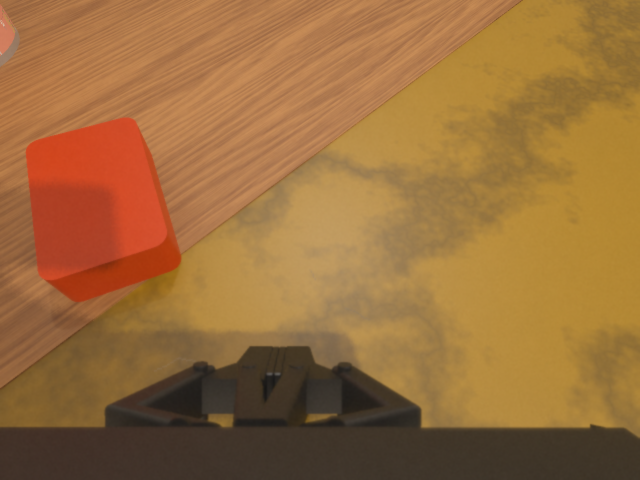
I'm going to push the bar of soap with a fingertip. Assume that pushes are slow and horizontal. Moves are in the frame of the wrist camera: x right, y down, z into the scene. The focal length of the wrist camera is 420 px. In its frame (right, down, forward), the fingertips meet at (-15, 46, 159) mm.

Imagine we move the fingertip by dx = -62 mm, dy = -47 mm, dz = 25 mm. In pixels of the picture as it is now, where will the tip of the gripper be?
(142, 237)

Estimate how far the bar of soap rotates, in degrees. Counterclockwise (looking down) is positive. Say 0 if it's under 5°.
0
